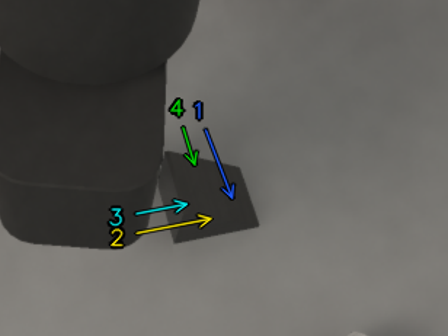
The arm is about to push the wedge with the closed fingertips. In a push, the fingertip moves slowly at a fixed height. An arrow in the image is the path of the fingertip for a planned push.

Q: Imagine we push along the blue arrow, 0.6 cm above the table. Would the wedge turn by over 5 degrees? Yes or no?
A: Yes
